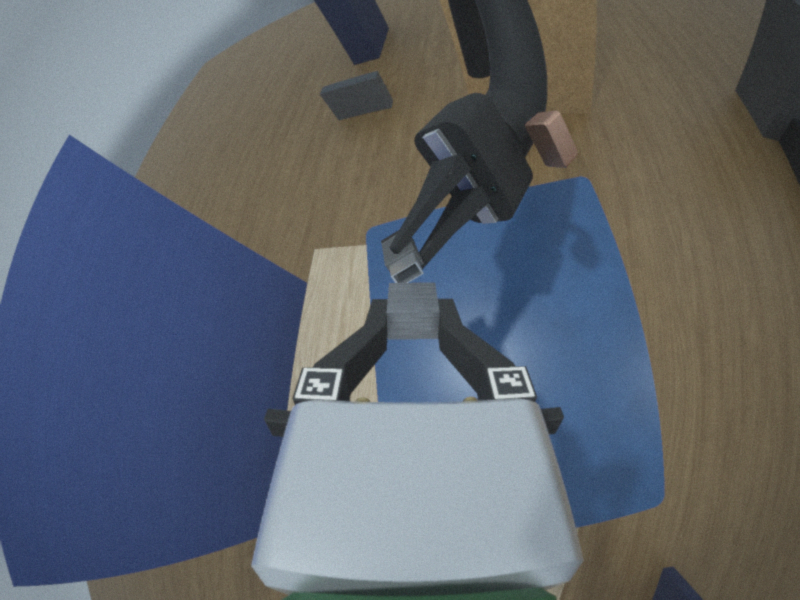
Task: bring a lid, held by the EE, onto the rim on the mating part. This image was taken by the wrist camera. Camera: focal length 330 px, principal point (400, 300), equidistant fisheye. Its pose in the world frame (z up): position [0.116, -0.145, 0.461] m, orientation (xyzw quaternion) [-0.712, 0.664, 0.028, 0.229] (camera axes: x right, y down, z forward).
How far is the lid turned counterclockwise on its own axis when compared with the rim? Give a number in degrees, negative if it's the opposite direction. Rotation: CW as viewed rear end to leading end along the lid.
-30
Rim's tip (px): (407, 274)
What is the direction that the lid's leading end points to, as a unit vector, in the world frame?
[0.75, 0.30, -0.59]
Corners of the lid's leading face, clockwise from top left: (389, 282), (435, 282), (433, 307), (390, 307)
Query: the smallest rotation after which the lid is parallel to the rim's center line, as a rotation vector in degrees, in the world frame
[4, 3, 6]
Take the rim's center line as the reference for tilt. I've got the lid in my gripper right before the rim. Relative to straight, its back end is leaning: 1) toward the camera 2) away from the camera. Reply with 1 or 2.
2
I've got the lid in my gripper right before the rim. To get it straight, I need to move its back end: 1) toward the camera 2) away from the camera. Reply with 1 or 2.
1
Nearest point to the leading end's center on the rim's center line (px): (414, 298)
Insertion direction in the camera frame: [-0.10, -0.49, 0.87]
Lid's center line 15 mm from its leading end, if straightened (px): (415, 308)
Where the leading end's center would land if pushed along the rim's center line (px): (405, 272)
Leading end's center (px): (412, 295)
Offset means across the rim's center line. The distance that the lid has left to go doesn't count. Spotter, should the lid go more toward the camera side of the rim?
No
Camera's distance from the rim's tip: 21.7 cm
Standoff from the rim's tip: 31.7 mm
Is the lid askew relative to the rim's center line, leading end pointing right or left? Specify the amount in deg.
7° right
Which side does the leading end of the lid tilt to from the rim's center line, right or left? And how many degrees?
7° right
